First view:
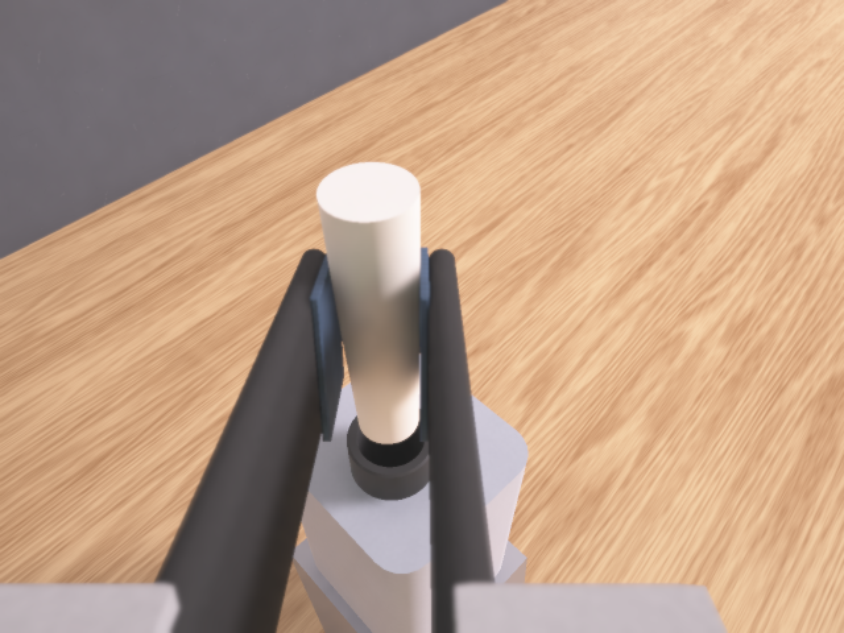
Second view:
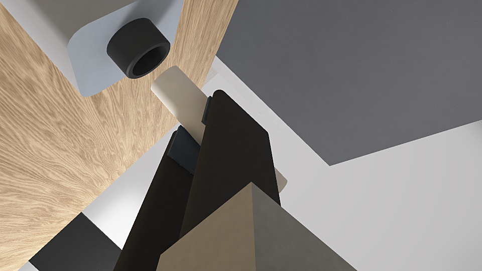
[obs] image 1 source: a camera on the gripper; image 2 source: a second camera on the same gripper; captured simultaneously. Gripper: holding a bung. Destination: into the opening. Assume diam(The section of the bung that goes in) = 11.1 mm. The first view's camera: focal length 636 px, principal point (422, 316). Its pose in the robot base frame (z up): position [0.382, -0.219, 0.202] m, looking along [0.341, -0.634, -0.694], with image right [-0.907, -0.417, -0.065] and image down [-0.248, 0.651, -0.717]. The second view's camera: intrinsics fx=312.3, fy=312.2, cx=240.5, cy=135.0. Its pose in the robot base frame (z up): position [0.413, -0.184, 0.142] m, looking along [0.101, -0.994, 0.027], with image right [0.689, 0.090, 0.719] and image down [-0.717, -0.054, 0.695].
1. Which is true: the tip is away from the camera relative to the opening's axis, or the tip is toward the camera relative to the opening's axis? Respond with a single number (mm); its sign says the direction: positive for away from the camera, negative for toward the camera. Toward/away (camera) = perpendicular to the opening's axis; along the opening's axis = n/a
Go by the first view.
-1
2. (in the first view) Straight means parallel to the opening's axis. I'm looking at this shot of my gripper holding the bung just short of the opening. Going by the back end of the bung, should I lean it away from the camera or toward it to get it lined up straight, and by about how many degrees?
Toward the camera, 2°
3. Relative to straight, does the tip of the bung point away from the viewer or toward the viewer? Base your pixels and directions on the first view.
toward
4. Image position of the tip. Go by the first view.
(388, 418)
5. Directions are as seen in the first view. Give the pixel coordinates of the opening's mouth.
(391, 436)
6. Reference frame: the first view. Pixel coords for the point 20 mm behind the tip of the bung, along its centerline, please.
(381, 335)
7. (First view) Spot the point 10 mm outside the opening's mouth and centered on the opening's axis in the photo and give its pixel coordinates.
(388, 403)
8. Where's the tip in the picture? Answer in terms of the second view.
(164, 78)
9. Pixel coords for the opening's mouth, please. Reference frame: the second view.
(150, 61)
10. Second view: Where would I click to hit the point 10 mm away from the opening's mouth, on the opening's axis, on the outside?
(173, 87)
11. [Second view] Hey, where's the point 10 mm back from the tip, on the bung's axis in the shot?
(188, 104)
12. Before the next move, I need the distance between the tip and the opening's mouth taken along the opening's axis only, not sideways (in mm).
6
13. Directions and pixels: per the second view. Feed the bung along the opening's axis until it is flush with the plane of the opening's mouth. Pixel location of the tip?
(149, 60)
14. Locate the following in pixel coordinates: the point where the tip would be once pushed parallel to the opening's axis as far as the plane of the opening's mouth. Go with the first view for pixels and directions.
(390, 439)
